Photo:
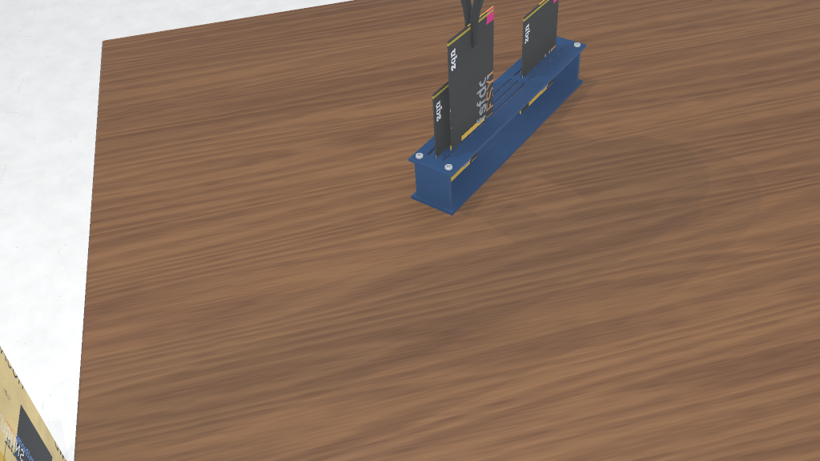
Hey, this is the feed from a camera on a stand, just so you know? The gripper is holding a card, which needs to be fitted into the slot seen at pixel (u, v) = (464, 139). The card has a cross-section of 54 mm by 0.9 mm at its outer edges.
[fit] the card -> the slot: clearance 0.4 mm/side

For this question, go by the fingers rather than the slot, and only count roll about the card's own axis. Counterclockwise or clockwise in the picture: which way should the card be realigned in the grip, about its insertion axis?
clockwise
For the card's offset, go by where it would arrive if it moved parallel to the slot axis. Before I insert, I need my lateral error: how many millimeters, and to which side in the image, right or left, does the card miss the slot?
6 mm, right
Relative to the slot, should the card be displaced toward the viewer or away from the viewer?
Toward the viewer
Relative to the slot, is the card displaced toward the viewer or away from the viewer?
Away from the viewer
